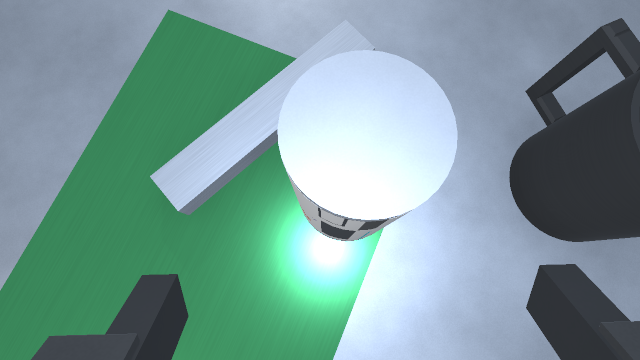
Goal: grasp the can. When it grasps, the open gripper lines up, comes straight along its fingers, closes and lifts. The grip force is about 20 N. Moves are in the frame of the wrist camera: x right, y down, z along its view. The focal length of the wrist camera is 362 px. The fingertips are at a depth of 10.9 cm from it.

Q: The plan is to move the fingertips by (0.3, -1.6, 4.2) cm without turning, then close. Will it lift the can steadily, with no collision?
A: No

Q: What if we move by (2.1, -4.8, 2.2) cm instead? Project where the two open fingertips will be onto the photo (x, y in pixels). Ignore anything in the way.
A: (265, 141) and (551, 133)

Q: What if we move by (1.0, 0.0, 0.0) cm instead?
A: (218, 293) and (562, 284)

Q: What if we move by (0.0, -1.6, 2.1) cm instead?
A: (206, 229) and (495, 222)

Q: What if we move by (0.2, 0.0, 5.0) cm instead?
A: (232, 256) and (469, 250)
